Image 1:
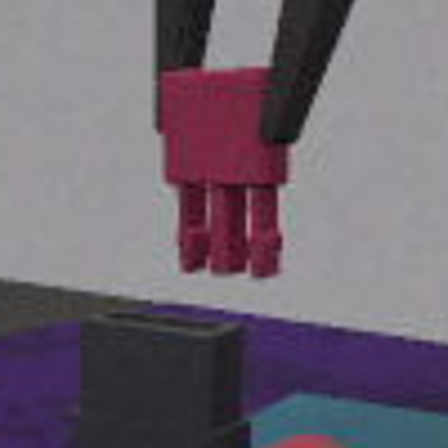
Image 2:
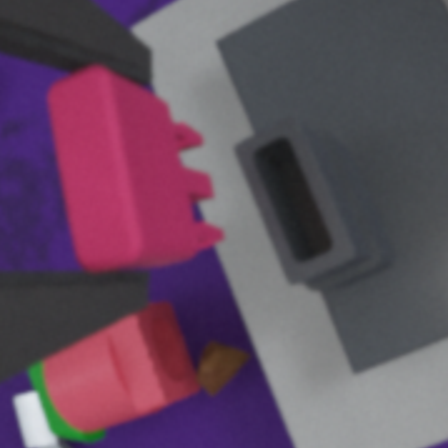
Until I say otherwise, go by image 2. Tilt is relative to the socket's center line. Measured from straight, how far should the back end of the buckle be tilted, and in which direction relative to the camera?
5°, away from the camera
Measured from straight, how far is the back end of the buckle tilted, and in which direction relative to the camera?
5°, toward the camera
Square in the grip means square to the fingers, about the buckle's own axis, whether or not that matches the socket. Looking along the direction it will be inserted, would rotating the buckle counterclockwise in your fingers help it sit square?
No
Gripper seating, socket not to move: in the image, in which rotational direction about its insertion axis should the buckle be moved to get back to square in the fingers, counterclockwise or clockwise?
Clockwise
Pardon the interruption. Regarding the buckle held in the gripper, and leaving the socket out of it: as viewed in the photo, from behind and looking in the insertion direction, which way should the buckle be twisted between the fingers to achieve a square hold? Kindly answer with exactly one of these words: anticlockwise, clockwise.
clockwise
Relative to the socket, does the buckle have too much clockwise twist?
Yes.
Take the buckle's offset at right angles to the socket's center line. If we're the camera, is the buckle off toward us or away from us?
away from us
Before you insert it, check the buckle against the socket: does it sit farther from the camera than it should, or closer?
Farther
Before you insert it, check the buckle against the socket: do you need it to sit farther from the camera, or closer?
Closer
